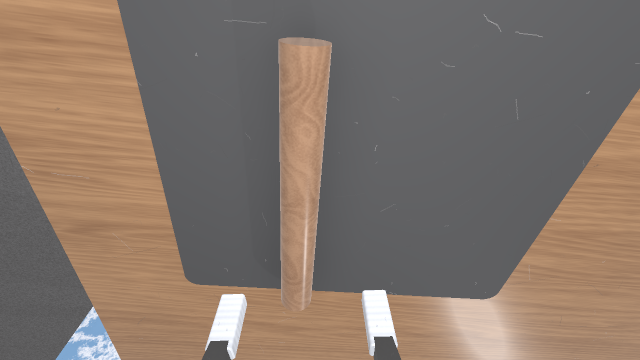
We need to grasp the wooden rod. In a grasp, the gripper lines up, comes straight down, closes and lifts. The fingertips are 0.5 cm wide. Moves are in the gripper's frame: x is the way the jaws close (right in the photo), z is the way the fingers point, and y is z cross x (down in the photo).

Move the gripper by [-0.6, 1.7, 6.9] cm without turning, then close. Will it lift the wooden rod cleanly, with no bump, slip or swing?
No

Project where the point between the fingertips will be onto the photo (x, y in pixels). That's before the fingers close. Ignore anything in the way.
[299, 220]

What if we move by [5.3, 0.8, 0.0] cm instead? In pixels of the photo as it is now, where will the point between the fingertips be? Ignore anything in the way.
[424, 304]

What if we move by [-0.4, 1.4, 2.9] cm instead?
[300, 265]
